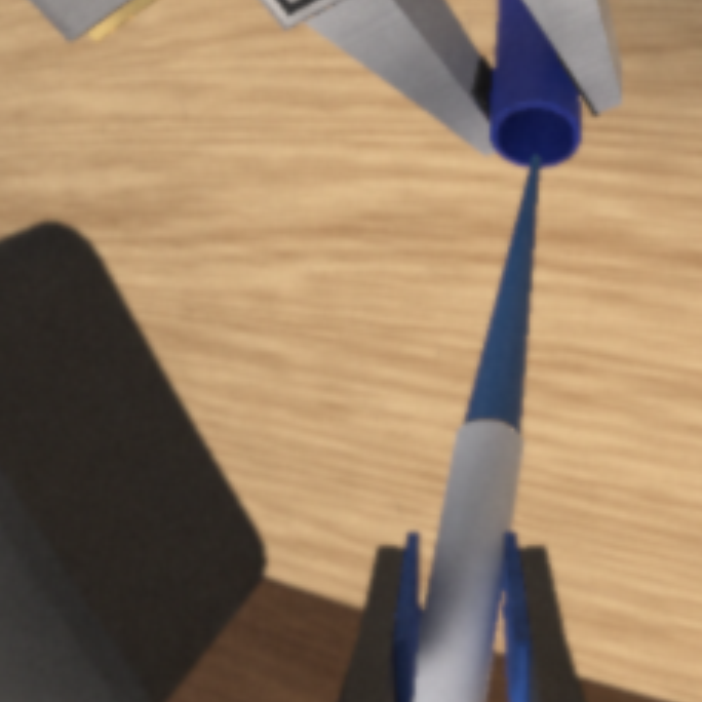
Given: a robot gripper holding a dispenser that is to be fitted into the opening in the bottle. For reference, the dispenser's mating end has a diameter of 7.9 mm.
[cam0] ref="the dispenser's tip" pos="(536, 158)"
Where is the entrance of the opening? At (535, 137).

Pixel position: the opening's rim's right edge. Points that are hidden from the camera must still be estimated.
(574, 138)
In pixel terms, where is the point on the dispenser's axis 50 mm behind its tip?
(494, 415)
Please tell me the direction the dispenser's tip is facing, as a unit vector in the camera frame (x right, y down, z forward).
[0.16, -0.84, 0.52]
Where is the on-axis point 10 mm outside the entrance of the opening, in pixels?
(535, 176)
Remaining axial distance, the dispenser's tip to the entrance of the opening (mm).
10.7 mm
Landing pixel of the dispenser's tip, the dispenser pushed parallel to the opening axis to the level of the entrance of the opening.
(536, 116)
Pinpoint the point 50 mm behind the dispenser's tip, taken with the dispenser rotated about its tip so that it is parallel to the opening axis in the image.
(530, 419)
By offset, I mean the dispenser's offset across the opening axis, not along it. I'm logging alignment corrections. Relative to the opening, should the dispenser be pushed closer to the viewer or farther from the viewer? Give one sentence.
It should be pushed farther from the viewer.
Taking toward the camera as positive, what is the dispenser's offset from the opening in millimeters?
4.8 mm
